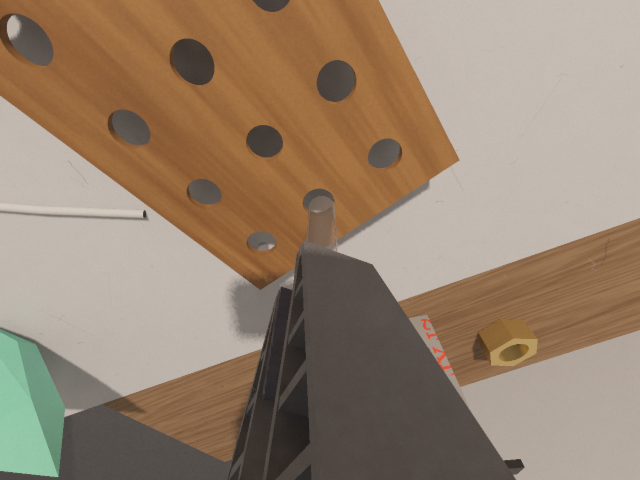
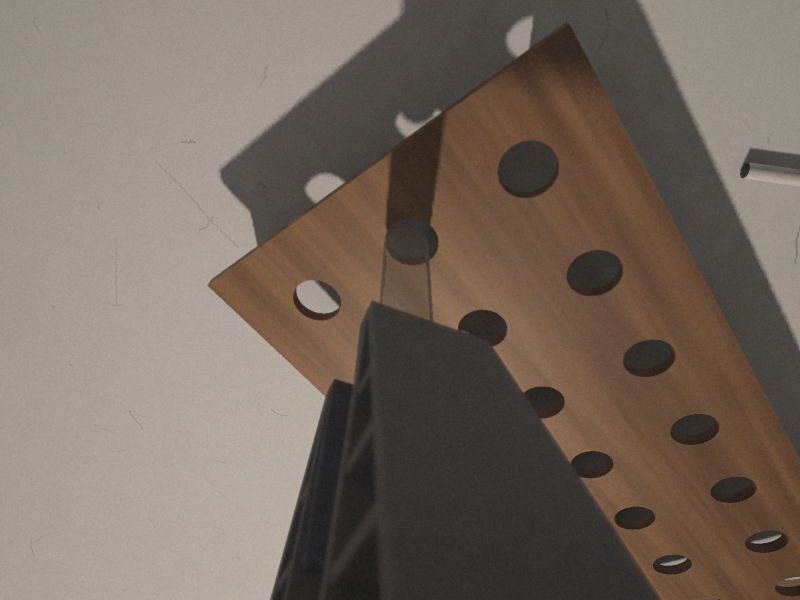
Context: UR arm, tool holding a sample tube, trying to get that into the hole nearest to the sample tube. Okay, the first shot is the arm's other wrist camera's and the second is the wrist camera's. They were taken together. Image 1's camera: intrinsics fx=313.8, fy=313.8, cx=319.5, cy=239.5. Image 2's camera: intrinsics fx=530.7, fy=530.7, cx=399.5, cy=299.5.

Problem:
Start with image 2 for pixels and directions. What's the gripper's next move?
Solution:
Swing the sample tube's rear end 5.7° left, pivoting on its leading end. Move the sample tube 1 mm right. Then slide it straight in.
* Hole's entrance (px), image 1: x=318, y=203
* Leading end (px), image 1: x=322, y=206
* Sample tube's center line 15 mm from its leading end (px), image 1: x=321, y=232
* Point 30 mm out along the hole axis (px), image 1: x=328, y=262
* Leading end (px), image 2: x=406, y=244
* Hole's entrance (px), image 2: x=411, y=242
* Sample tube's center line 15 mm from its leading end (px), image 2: x=405, y=288
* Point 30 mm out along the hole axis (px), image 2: x=393, y=337
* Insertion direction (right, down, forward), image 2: [0.11, -0.56, 0.82]
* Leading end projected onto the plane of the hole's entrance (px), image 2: x=406, y=240
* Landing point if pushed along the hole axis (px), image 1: x=321, y=203

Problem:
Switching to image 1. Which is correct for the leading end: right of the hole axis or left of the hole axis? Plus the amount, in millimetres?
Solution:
1 mm right

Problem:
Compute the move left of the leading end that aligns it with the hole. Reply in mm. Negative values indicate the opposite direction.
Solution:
1
